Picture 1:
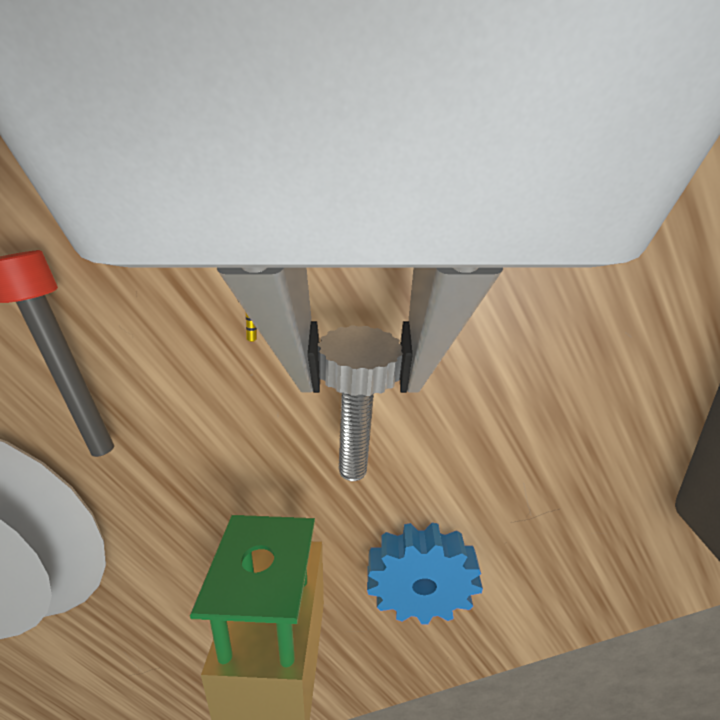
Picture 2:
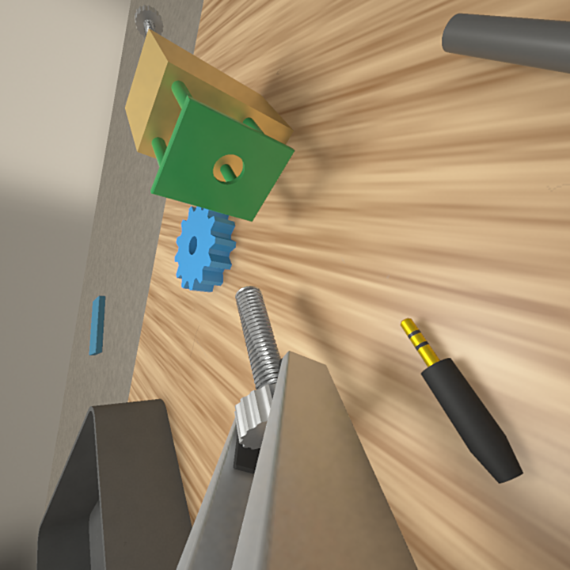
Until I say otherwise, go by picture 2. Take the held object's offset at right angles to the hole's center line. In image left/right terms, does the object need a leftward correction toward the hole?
No
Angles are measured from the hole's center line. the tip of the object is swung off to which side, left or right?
right
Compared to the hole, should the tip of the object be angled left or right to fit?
Left.
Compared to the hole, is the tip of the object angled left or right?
Right.
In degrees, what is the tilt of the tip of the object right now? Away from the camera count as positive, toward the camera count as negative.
+4°
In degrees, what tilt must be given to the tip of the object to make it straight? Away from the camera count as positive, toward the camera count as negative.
-4°
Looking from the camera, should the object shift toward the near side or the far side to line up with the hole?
Near side
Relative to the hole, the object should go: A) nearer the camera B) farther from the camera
A
